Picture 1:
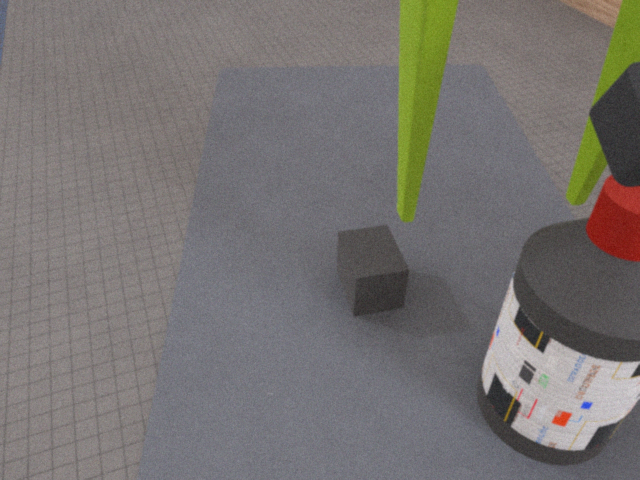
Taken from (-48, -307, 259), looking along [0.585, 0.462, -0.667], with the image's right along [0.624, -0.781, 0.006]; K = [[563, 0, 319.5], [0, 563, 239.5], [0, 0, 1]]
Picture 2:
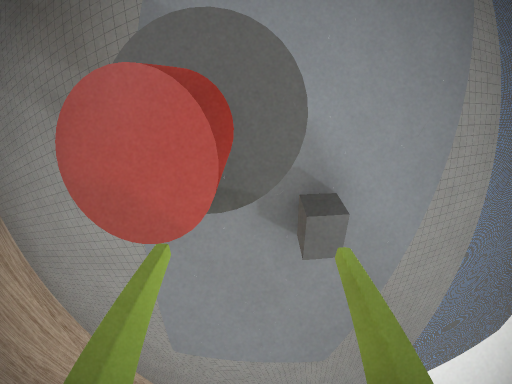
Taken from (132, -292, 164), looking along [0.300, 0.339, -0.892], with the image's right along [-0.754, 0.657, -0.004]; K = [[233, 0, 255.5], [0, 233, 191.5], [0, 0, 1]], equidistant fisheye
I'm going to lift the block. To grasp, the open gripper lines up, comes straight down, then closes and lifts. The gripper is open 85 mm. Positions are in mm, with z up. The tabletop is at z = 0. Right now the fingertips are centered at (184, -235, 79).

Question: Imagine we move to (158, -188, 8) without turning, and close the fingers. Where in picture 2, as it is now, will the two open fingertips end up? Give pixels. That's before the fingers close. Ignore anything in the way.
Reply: (264, 210) and (364, 211)

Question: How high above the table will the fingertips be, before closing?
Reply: 8 mm

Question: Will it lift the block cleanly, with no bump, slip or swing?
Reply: Yes
